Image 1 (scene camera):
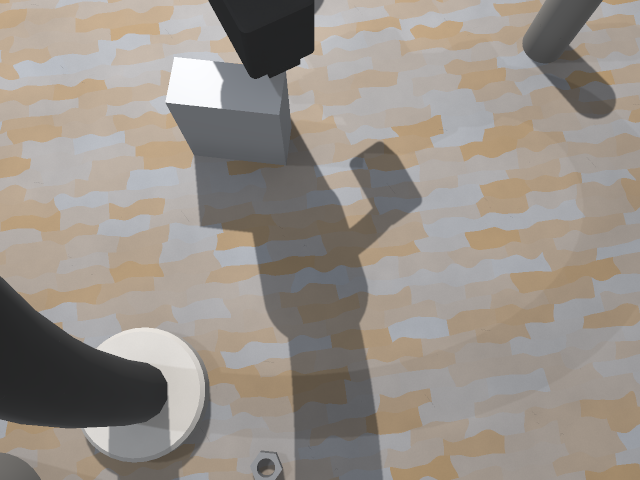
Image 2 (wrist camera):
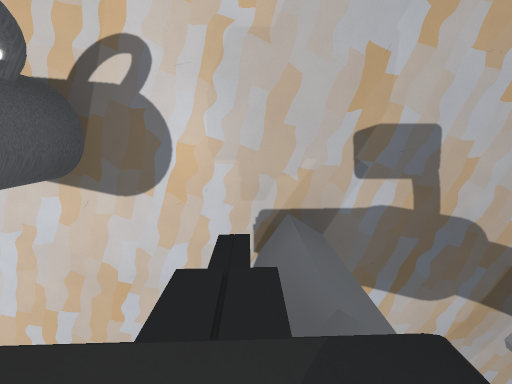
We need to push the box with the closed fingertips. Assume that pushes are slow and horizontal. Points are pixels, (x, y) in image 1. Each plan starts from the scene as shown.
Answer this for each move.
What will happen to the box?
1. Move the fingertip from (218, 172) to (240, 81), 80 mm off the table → It starts to tip over.
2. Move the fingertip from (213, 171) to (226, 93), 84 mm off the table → It starts to tip over.
